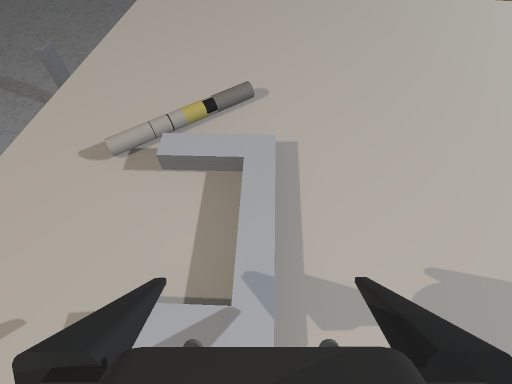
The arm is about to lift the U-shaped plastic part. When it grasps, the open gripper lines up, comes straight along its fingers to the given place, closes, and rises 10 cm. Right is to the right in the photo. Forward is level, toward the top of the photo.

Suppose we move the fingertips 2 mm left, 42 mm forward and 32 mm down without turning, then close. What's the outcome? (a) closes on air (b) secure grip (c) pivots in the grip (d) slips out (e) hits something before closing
a
